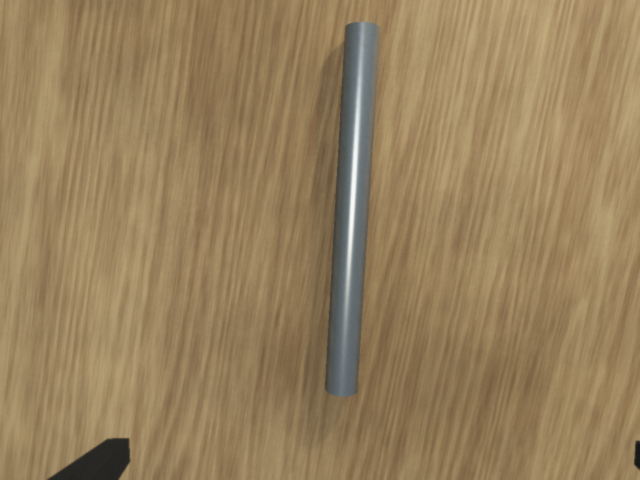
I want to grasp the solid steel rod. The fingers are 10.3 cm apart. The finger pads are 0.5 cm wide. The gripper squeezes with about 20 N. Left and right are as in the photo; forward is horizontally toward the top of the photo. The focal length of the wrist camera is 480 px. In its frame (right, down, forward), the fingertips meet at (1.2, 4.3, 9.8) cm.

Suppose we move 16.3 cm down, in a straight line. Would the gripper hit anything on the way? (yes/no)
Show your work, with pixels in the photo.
Path of the gripper's tip: (379, 451) to (348, 288)
Height above the table: 15.7 cm to -0.6 cm
After 15.8 cm, a finger hits the table at (446, 295).
Answer: yes
